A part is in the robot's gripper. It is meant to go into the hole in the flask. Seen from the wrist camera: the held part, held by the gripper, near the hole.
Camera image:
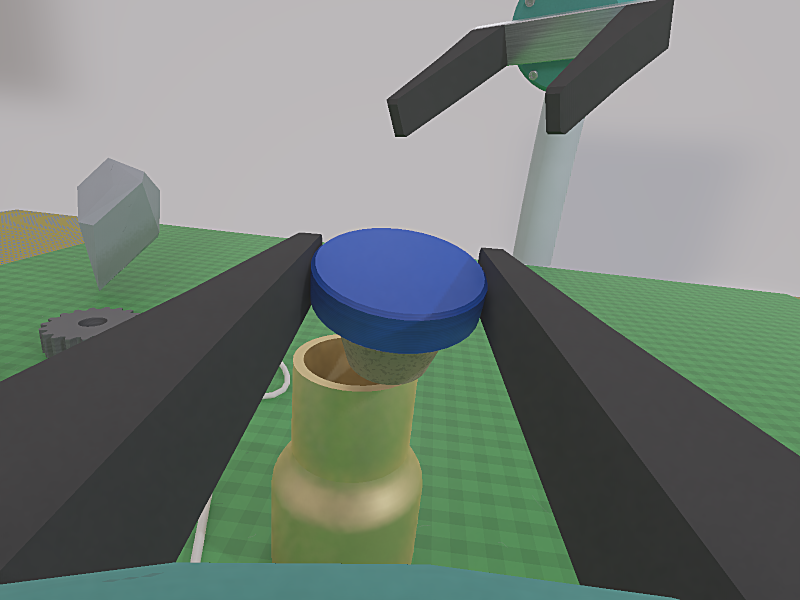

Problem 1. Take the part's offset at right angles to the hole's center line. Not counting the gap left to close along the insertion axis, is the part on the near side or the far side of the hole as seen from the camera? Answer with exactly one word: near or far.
near

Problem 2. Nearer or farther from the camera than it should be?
nearer

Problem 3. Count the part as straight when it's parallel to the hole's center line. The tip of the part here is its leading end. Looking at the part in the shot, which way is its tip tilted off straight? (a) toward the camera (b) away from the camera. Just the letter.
b

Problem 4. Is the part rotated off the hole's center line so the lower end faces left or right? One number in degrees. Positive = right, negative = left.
-1

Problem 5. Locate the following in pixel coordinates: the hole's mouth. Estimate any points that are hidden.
[357, 358]

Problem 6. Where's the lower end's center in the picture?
[388, 355]

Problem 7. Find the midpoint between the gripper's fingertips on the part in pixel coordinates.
[399, 266]

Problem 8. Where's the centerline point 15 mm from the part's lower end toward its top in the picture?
[394, 311]

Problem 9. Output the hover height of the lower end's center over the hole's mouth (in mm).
5.4

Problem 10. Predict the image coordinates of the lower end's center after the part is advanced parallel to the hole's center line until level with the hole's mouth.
[386, 372]
